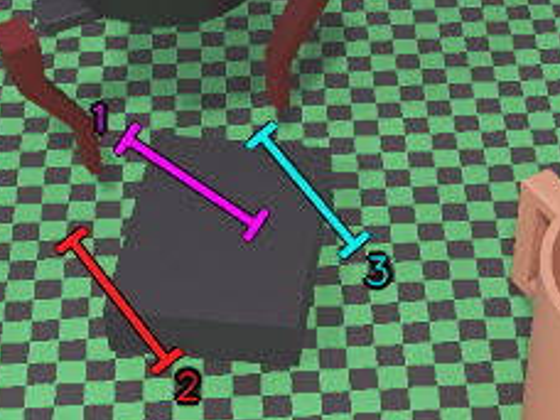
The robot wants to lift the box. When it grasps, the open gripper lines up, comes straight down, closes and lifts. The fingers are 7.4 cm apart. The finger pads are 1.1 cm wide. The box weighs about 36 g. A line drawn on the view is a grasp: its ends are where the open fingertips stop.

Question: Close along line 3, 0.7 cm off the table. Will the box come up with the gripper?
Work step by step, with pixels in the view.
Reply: Open fingertips: (261, 135) and (354, 245)
Way in: clear.
The fingers overlap it by 1.4 cm from their tips.
They meet a corner or a slope.
That's too steep for friction to hold.
Answer: No
